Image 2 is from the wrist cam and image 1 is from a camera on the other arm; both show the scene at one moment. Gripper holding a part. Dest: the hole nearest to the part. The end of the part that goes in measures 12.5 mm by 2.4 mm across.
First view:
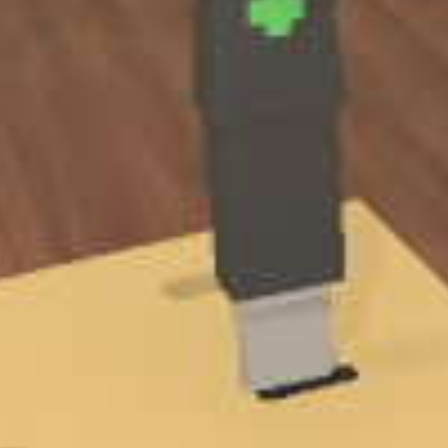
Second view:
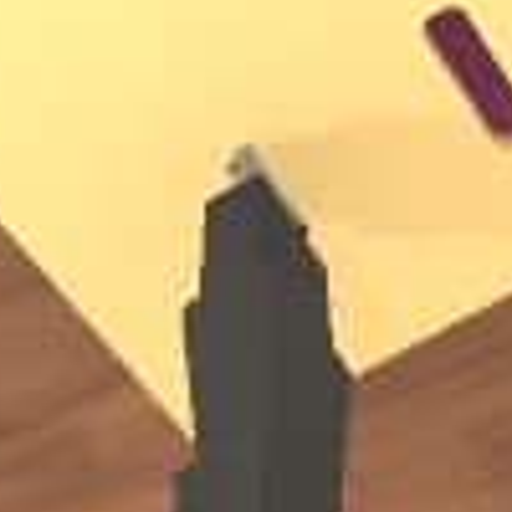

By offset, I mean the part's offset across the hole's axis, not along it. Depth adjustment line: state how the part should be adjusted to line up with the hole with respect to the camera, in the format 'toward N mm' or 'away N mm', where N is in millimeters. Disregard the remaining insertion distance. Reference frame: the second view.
away 2 mm
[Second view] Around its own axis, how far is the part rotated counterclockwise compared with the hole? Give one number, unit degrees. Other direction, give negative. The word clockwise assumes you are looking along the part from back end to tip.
-3
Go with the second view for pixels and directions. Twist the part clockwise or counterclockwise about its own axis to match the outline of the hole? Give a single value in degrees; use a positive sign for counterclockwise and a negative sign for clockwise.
3
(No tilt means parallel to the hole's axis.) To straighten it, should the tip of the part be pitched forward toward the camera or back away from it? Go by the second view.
The tip should be pitched forward toward the camera.
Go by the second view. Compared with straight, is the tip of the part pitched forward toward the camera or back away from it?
The tip is pitched back away from the camera.
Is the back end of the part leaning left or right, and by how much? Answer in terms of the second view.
Right, 3°
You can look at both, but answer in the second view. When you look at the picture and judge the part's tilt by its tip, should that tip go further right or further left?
The tip should go further right.
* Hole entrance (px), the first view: [306, 382]
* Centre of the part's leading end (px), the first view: [288, 379]
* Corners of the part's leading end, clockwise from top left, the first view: [243, 385], [327, 366], [332, 373], [248, 393]
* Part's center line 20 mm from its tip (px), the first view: [278, 243]
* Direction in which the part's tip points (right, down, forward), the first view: [0.02, 0.82, 0.57]
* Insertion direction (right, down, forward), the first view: [-0.02, 0.78, 0.63]
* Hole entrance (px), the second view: [268, 200]
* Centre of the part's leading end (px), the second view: [266, 184]
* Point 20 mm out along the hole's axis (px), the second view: [258, 282]
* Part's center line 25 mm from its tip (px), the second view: [267, 280]
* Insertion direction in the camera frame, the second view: [-0.02, -0.53, 0.85]
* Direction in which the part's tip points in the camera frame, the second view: [-0.09, -0.49, 0.87]
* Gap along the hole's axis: 0.0 cm
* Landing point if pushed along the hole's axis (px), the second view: [266, 183]
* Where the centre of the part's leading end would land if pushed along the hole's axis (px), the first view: [288, 382]
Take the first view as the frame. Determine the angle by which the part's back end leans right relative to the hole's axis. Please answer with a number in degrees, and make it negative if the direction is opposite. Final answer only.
-2
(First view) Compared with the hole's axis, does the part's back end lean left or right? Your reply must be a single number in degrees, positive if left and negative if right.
2
